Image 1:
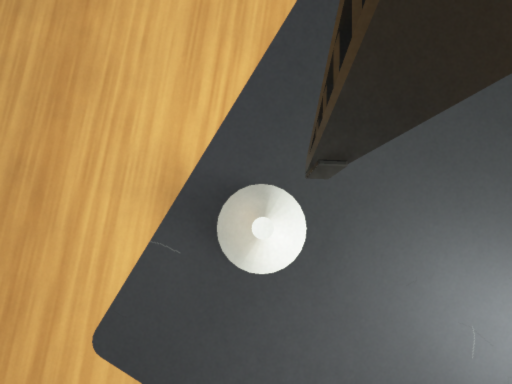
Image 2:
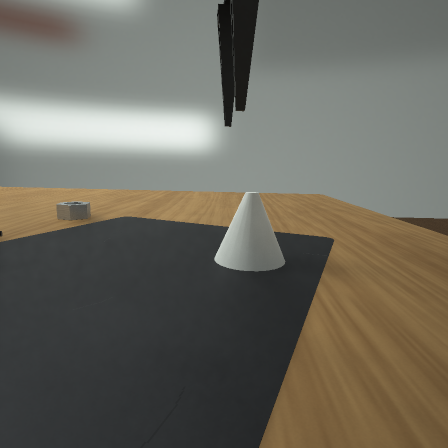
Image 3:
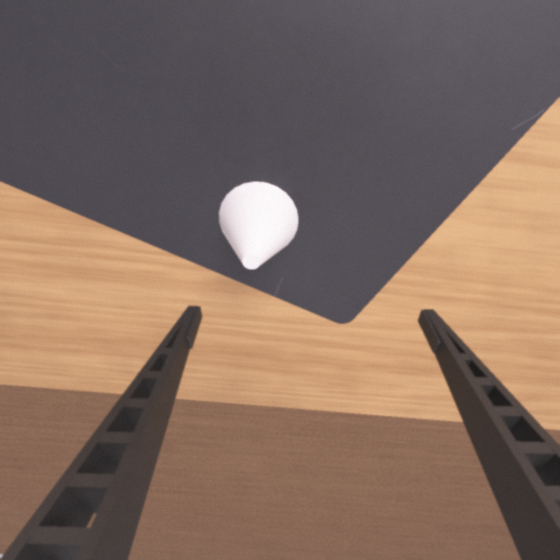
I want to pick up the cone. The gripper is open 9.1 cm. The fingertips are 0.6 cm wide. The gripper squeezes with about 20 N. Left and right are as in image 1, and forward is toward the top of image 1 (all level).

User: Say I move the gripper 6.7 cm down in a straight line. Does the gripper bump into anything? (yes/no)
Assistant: no
